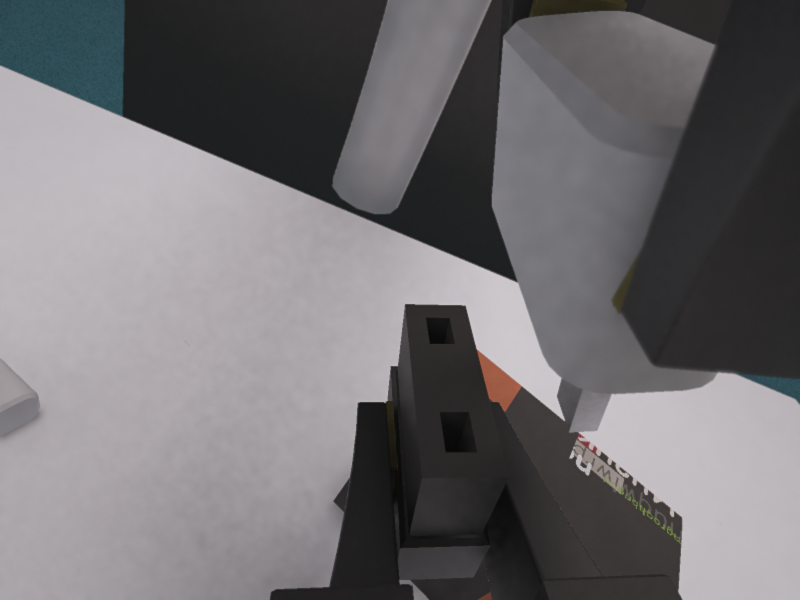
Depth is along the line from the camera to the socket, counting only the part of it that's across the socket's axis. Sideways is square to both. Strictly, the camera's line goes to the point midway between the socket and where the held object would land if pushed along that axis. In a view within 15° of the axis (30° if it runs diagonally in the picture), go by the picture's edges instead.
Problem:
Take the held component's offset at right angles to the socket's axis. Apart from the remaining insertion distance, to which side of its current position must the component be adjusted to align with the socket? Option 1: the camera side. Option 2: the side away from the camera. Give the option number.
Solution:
1
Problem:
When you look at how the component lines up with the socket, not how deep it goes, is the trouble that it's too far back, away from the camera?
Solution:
Yes
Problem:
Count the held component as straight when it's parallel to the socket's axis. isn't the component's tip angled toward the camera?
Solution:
no
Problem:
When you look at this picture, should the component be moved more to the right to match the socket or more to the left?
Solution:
left
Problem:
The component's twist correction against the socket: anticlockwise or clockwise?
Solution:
The twist correction is anticlockwise.
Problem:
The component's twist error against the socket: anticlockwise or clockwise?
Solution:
The twist error is clockwise.
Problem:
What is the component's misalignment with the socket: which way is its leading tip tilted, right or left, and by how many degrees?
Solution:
Right, 8 degrees
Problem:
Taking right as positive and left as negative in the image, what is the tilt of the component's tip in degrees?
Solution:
8°
